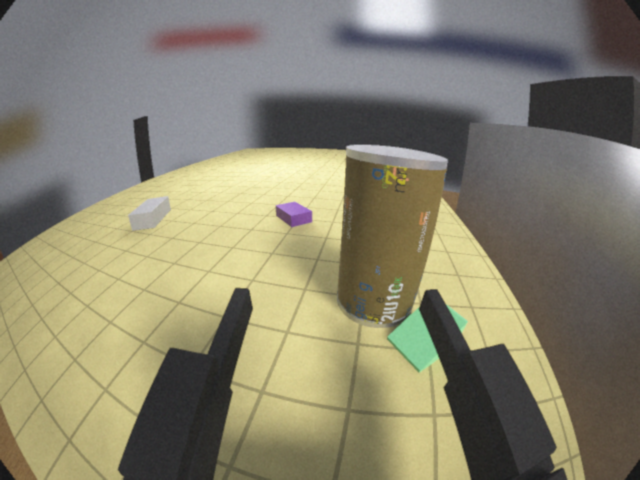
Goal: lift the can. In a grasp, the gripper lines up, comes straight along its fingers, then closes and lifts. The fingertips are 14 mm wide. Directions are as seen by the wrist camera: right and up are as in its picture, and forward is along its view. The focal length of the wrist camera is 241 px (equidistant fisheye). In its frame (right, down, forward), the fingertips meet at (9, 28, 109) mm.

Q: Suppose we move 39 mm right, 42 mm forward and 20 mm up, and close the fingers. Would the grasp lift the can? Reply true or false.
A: false

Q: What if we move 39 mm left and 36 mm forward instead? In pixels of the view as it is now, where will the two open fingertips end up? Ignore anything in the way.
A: (210, 282) and (337, 287)

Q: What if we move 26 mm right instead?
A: (306, 299) and (463, 295)

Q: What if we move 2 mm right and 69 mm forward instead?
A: (279, 276) and (386, 278)
